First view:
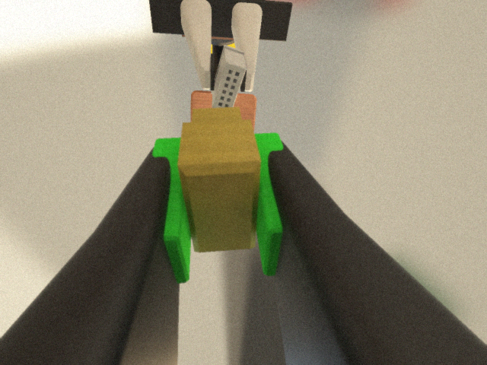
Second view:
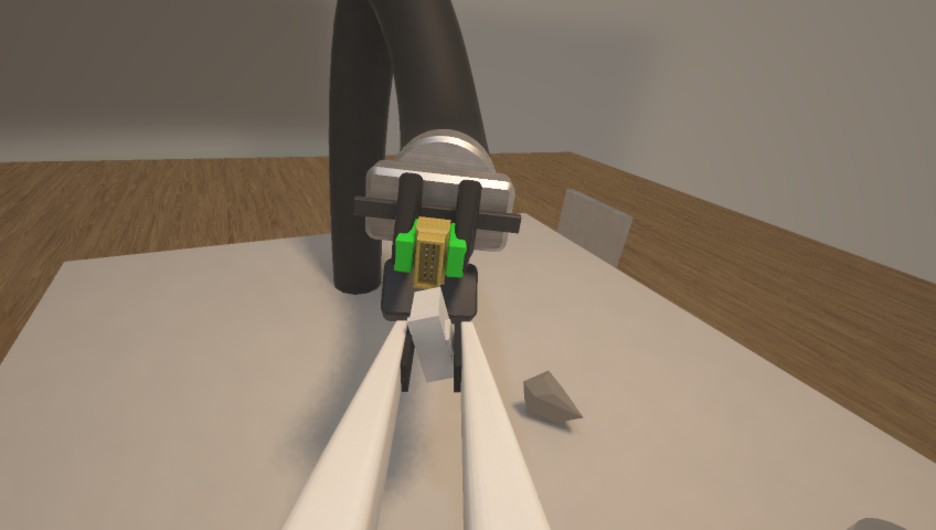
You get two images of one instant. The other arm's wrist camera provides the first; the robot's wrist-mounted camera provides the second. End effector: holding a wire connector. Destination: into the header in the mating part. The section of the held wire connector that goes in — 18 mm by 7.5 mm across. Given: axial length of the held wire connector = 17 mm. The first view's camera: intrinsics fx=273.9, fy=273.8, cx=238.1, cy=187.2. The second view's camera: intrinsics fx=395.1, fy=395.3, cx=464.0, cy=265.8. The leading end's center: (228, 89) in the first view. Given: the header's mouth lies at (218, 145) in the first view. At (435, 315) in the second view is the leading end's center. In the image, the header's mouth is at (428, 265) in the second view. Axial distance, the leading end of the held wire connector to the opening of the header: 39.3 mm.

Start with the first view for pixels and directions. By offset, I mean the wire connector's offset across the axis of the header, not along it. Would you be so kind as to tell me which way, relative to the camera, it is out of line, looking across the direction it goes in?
Away from the camera
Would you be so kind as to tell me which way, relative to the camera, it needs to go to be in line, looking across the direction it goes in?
Toward the camera
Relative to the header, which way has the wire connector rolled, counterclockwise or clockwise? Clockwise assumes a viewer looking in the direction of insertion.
Counterclockwise
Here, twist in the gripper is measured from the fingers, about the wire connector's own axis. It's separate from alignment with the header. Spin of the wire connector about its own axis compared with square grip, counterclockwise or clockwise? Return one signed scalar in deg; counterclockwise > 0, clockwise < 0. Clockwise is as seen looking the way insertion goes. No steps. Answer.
+14
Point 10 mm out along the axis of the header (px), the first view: (217, 125)
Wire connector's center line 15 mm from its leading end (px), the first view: (226, 74)
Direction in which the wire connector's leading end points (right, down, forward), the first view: [0.07, 0.68, -0.73]
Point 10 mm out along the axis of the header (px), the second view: (426, 277)
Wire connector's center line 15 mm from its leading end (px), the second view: (432, 346)
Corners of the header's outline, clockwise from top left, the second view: (420, 242), (440, 244), (436, 287), (416, 285)
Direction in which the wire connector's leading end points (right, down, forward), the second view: [-0.02, -0.42, 0.91]
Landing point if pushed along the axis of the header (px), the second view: (441, 261)
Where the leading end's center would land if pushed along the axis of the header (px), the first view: (237, 152)
